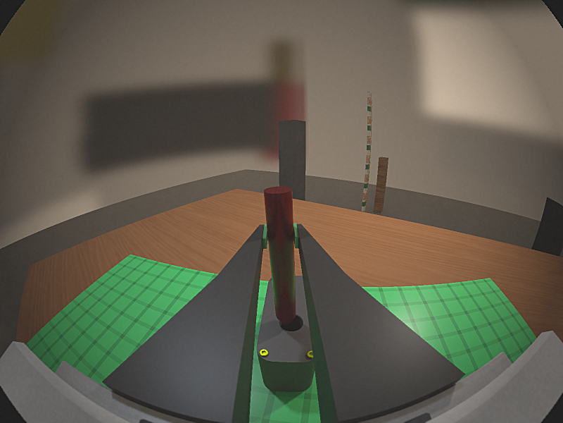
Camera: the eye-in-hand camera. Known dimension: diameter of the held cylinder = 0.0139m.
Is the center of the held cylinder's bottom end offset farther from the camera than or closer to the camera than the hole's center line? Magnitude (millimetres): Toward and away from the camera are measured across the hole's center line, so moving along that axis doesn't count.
farther, 0.5 mm
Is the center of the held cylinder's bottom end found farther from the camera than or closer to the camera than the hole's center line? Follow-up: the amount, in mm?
farther, 0.5 mm
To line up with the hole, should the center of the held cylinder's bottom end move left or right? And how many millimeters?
right, 3.4 mm
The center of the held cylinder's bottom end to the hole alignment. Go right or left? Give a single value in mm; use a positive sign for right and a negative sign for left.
3.4
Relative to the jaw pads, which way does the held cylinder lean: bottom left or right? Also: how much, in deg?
right, 2°
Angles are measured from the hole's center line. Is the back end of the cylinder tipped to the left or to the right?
left
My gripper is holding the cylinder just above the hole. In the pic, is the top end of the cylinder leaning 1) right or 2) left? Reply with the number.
2
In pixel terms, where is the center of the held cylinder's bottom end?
[286, 321]
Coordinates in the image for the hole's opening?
[291, 322]
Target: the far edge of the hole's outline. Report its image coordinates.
[291, 314]
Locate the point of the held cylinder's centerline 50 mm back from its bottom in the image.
[282, 266]
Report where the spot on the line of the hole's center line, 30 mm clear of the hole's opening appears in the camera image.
[291, 292]
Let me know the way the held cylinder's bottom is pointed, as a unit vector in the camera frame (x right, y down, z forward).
[0.05, 0.94, 0.34]
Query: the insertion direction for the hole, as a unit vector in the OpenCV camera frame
[0.01, 0.94, 0.34]
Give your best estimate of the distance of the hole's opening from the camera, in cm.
15.4 cm
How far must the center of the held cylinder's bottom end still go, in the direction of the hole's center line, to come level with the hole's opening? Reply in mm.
0.3 mm
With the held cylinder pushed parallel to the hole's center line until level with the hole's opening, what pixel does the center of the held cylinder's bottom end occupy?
[286, 321]
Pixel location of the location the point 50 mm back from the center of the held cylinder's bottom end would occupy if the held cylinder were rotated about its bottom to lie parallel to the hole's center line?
[286, 265]
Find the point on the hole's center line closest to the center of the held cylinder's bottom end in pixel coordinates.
[291, 322]
